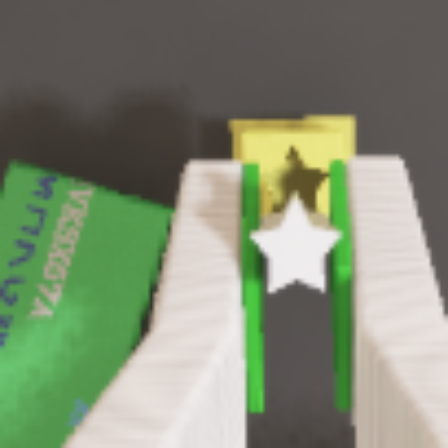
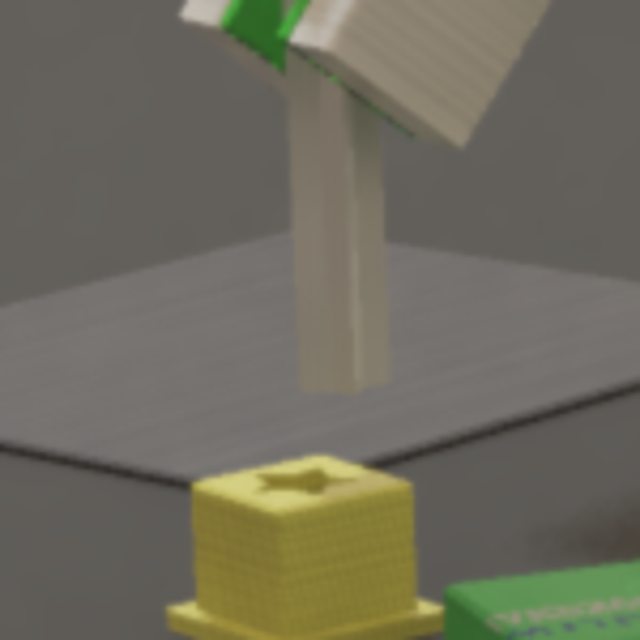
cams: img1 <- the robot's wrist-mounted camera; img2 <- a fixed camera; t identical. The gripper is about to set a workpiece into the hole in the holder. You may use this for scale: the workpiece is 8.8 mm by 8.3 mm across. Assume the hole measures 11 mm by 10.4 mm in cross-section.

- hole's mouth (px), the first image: (293, 186)
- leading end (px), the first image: (295, 226)
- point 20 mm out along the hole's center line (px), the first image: (293, 188)
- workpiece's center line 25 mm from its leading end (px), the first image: (295, 235)
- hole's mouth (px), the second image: (301, 481)
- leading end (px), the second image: (340, 385)
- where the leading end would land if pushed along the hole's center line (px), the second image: (344, 472)
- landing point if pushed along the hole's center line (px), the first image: (295, 224)

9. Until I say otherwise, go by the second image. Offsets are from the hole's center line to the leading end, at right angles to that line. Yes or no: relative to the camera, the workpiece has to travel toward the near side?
Yes

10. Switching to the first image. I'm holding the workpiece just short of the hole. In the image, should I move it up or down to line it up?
up

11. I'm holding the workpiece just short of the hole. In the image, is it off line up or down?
down
